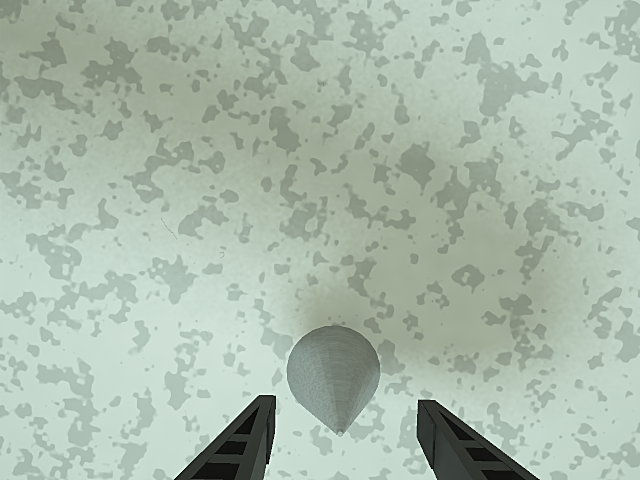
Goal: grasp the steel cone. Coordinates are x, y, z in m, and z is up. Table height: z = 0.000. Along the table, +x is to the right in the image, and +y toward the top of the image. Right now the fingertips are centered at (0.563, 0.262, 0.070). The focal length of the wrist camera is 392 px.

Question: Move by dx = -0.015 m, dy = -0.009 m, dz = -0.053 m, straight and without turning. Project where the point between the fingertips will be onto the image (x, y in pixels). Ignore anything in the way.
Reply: (302, 374)

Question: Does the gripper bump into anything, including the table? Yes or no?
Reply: Yes

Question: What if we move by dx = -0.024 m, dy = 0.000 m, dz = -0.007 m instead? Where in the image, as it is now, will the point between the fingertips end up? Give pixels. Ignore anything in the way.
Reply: (265, 404)

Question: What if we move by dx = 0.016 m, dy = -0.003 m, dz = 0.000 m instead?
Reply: (402, 425)

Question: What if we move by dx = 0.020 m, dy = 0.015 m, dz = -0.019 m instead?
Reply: (403, 343)
